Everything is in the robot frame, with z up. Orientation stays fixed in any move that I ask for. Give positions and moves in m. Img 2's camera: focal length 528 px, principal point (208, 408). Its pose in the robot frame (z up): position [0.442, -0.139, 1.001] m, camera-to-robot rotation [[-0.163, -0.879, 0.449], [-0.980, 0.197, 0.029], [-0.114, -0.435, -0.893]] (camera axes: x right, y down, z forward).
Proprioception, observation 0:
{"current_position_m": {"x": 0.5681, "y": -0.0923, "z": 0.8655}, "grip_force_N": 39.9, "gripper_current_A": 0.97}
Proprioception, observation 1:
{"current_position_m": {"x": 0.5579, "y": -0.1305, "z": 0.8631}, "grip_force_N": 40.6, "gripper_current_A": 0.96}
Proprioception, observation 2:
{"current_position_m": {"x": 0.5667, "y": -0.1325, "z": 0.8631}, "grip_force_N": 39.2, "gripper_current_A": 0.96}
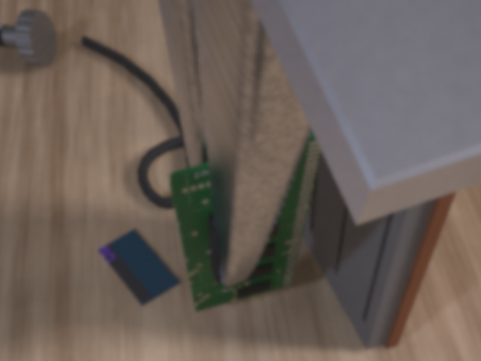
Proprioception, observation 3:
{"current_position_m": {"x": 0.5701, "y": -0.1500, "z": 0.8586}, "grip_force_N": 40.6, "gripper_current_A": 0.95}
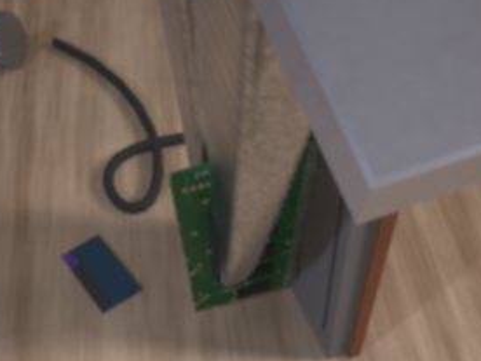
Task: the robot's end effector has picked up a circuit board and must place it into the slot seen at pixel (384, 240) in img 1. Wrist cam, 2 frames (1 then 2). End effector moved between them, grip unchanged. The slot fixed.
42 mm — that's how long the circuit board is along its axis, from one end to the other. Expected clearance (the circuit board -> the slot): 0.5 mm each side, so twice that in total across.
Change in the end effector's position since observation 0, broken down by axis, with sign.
{"x": 0.0020, "y": -0.0577, "z": -0.0069}
